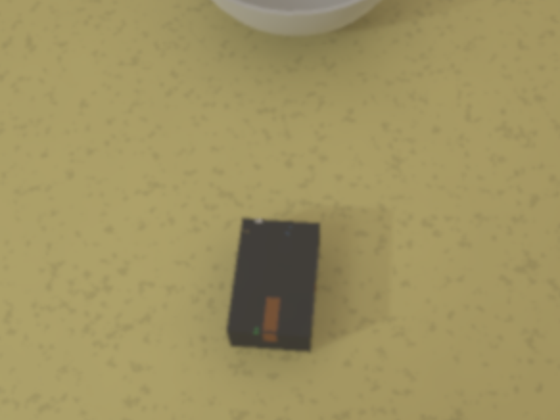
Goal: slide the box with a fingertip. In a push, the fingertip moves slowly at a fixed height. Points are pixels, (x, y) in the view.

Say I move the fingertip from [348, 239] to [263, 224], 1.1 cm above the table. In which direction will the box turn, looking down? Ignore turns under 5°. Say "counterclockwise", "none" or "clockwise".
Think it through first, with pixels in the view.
In the view, it goes mostly left.
The center of mass is at [275, 283].
The push's line passes above the center of mass.
Pushing left, above the center of mass, turns it counterclockwise.
Answer: counterclockwise
